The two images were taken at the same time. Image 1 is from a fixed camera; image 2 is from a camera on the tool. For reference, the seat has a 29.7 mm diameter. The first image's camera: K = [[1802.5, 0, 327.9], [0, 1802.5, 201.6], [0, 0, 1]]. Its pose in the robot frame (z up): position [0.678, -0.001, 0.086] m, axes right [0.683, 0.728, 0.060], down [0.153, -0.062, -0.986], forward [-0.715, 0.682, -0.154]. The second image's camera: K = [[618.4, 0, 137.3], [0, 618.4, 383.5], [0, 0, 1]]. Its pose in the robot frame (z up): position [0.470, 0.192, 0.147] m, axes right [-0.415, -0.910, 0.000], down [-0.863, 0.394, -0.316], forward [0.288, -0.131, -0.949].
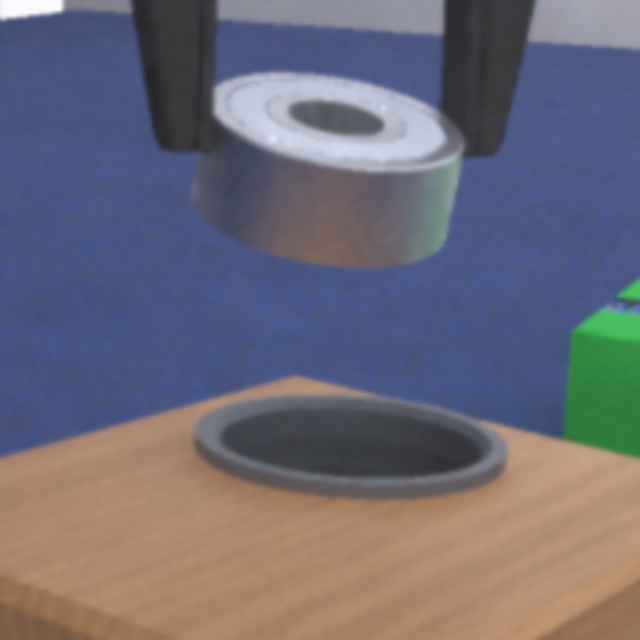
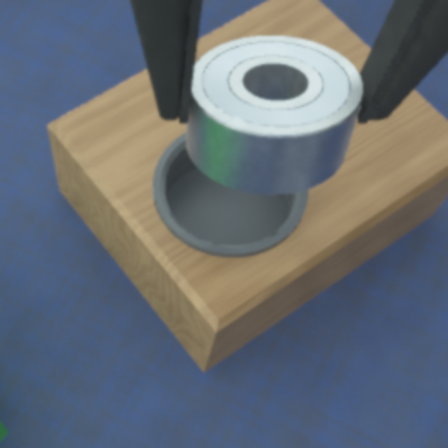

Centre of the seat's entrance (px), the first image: (351, 435)
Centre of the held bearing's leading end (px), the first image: (319, 212)
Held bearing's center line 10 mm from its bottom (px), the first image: (333, 130)
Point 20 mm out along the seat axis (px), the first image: (362, 259)
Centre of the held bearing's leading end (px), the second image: (265, 141)
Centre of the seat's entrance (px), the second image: (230, 185)
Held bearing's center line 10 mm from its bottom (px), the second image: (273, 90)
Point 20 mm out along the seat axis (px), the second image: (245, 121)
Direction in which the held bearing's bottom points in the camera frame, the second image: [0.03, 0.54, 0.84]
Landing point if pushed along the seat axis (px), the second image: (244, 215)
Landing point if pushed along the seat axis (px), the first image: (307, 416)
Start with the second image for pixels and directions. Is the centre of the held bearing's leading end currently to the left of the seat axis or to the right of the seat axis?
Right
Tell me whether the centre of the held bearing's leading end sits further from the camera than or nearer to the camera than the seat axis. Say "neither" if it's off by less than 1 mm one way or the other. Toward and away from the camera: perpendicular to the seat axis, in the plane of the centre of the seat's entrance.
Nearer
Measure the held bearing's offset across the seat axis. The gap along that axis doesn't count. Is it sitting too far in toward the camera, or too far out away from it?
Too far in toward the camera
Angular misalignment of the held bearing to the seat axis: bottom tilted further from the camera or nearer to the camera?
Nearer
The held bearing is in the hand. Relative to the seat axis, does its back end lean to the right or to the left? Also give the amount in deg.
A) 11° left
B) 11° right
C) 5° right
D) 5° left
D
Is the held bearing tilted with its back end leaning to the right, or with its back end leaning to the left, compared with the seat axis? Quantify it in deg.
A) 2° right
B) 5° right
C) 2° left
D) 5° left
D
